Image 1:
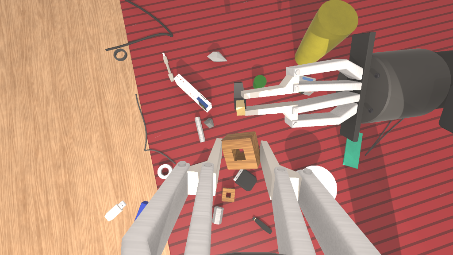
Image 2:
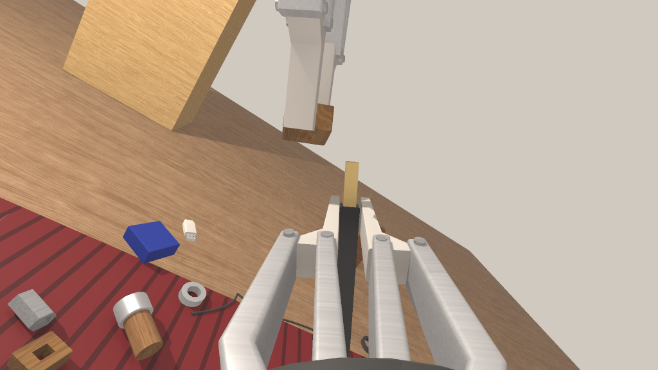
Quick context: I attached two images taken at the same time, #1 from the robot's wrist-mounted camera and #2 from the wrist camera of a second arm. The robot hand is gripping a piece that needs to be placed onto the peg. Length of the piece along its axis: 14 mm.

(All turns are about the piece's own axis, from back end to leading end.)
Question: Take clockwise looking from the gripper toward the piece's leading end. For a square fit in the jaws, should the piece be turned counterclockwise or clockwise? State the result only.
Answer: clockwise
